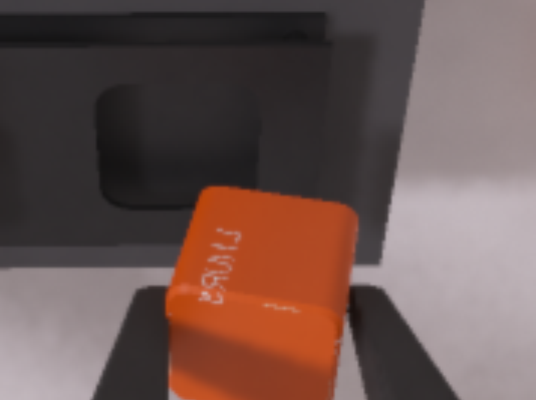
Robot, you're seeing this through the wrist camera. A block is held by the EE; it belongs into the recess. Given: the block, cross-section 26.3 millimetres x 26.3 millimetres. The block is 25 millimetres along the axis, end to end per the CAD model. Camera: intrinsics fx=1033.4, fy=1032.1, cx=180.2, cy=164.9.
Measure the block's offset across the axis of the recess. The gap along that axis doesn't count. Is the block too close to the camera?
Yes.
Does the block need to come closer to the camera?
No.
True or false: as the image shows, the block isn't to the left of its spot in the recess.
True
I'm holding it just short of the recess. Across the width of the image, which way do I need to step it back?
To the left.
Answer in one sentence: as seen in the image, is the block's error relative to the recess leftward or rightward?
Its error is rightward.
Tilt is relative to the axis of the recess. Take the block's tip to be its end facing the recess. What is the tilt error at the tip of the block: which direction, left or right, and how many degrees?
Right, 13.2°
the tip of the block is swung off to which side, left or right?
right
